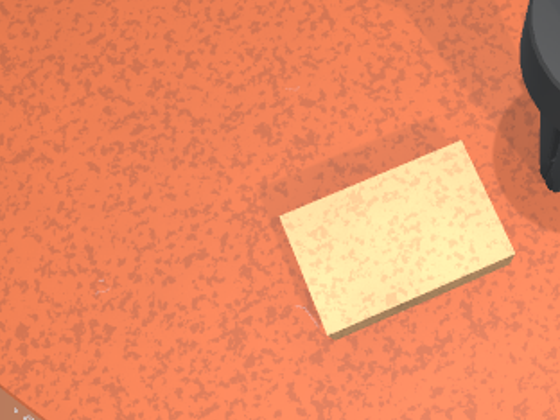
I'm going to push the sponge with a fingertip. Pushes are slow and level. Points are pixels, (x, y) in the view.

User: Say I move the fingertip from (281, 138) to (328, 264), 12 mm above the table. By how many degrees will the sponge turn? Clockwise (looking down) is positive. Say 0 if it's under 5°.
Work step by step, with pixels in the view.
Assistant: In the view, it goes mostly down.
The center of mass is at (397, 241).
The push's line passes left of the center of mass.
Pushing down, left of the center of mass, turns it counterclockwise.
Answer: -30
